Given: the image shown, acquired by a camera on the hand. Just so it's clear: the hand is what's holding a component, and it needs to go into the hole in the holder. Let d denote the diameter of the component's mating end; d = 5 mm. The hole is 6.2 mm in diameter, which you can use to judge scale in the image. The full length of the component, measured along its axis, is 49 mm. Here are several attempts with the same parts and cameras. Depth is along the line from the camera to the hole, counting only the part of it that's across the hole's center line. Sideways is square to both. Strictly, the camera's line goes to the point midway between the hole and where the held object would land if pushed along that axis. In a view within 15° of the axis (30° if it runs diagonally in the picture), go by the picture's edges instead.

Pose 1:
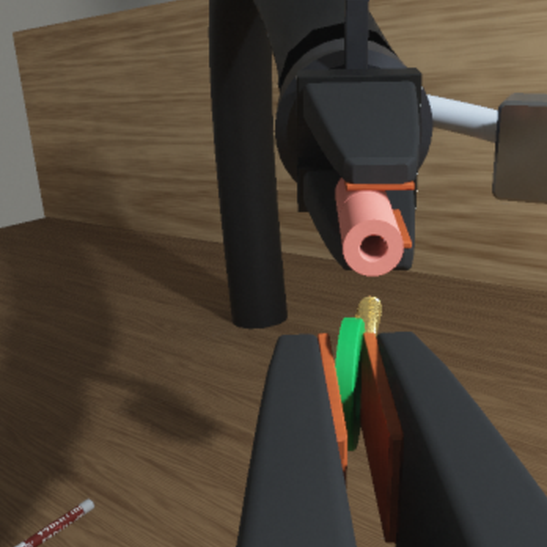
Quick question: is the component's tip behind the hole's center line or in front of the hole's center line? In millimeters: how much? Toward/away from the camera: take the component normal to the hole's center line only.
3 mm behind
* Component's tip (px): (370, 307)
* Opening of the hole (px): (373, 248)
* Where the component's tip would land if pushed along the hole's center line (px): (361, 262)

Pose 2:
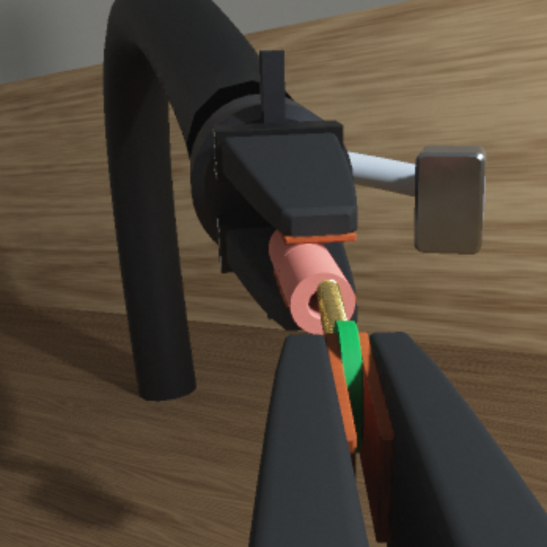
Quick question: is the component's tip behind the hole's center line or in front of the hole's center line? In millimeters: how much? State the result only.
5 mm in front
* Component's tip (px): (328, 289)
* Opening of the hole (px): (322, 304)
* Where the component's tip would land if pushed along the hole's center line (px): (323, 281)
